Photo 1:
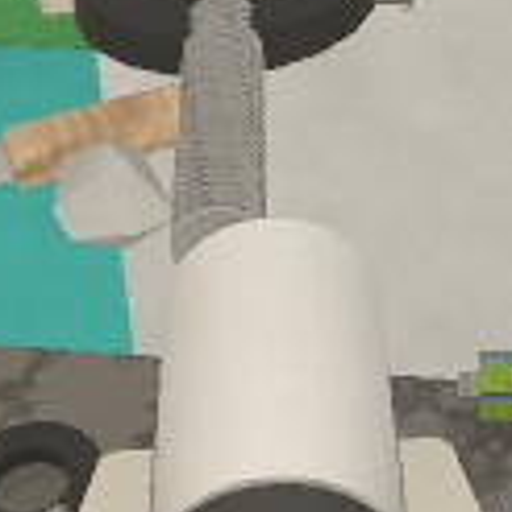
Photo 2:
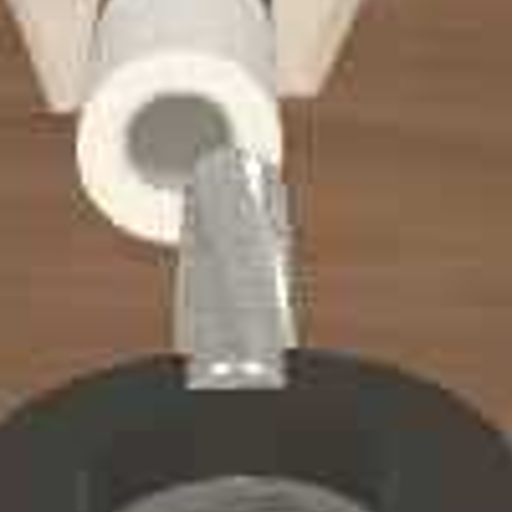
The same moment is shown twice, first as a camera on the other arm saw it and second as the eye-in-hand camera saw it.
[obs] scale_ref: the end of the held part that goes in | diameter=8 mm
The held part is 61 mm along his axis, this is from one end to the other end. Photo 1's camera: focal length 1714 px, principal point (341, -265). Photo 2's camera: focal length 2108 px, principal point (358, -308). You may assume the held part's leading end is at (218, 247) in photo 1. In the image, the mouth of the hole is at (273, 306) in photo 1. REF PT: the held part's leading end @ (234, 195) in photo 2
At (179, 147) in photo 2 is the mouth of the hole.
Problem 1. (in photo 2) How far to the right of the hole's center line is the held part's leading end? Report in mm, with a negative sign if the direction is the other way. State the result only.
4.3
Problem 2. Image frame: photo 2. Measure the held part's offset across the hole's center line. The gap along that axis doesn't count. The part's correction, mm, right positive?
-4.3 mm
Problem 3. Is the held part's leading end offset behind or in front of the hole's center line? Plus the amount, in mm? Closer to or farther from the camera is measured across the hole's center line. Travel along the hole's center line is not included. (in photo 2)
Behind, 0.5 mm
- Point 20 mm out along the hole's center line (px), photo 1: (269, 152)
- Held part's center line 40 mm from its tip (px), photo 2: (237, 473)
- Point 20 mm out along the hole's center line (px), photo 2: (173, 254)
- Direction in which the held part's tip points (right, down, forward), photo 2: [-0.06, -0.17, 0.98]
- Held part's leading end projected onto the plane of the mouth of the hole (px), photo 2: (233, 153)
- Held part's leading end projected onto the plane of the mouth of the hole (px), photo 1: (216, 317)
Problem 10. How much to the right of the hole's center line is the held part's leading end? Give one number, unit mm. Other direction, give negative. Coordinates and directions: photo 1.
-4.3
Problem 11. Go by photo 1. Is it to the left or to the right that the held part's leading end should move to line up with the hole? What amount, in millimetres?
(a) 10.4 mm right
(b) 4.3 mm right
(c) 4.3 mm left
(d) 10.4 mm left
b
